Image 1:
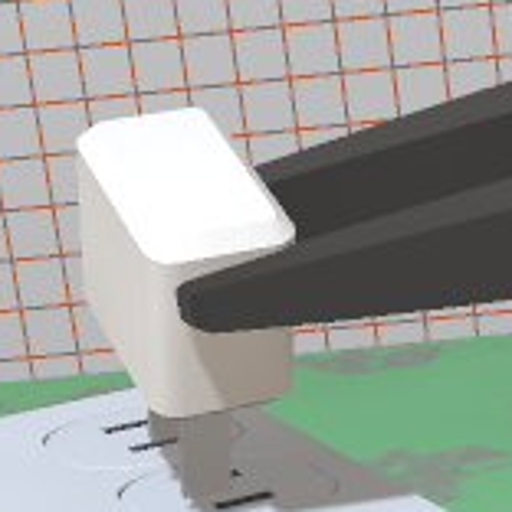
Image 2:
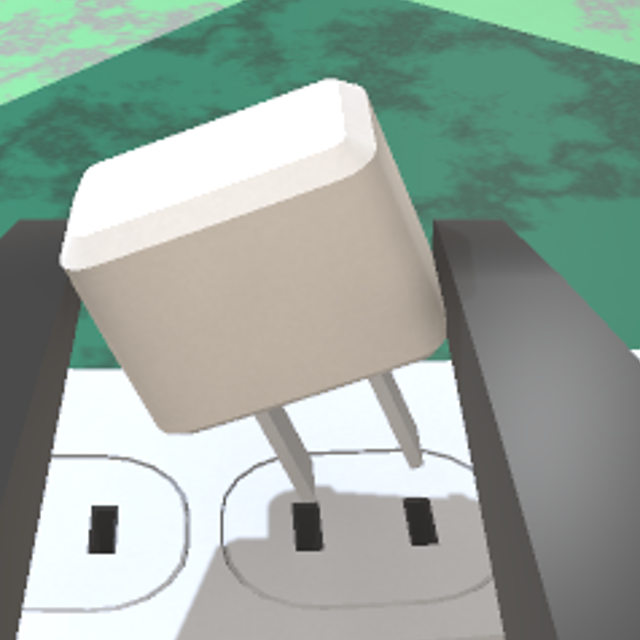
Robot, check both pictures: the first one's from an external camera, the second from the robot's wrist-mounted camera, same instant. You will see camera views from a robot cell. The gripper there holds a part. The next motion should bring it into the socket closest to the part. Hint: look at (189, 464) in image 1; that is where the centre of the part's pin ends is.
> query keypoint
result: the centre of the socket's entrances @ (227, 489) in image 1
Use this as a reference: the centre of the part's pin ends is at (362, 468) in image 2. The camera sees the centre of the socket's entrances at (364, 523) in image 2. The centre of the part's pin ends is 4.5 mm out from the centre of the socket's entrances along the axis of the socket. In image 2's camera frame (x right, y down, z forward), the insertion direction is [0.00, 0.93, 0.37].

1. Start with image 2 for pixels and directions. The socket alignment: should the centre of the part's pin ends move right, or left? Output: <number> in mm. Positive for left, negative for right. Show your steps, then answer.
Tip at (362, 468), socket at (364, 523)
Gap along the axis ≈ 4.5 mm
Pushed straight in, it lands at (360, 496)
Its miss has a component of 6.0 px left
Scale that way ≈ 8.84 px/mm
Offset = 6.0 / 8.84 = 0.7 mm
Final answer: -0.7
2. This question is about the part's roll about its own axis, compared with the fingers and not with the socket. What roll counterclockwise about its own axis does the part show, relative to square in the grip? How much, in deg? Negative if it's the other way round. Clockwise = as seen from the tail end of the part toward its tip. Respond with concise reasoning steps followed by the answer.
Across its tip, its midline runs from (303, 486) to (421, 449)
Square in the fingers, that would run from (303, 485) to (421, 449)
So it's rolled about 1° counterclockwise
Final answer: 1
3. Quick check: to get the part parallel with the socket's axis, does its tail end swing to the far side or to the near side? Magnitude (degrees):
4 degrees to the far side
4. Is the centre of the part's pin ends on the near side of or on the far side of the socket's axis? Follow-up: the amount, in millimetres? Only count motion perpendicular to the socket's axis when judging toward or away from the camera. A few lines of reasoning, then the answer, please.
Image 2: tip at (362, 468), socket at (364, 523)
Image 1: tip at (189, 464), socket at (227, 489)
Let g be the gap along the axis, d the offset away from image 2's camera, and s the offset to the right in image 2
s ≈ -0.7 mm
In image 2 it looks 6.4 mm out along the axis: 0.72 g + 0.7 d = 6.4
In image 1 it looks -4.3 mm across the axis (right is positive): -0.99 d - 0.15 s = -4.3
Solving: g = 4.6 mm, d = 4.4 mm
Final answer: 4.4 mm to the far side
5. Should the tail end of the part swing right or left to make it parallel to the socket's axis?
right
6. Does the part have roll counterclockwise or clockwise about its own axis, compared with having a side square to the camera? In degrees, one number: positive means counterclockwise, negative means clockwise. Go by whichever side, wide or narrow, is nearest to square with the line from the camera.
-14
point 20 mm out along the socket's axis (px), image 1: (204, 341)
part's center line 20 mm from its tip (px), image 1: (186, 336)
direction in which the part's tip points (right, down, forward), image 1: [-0.07, 0.77, 0.63]
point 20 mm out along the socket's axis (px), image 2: (373, 386)
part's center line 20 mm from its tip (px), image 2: (297, 340)
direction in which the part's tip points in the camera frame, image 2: [0.38, 0.85, 0.36]
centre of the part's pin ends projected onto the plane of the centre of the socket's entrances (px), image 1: (194, 497)
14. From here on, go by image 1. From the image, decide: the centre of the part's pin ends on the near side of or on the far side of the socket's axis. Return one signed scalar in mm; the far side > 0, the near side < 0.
-1.3
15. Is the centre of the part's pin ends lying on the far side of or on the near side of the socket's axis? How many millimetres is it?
1.3 mm to the near side
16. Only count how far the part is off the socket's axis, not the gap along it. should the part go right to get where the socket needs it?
yes
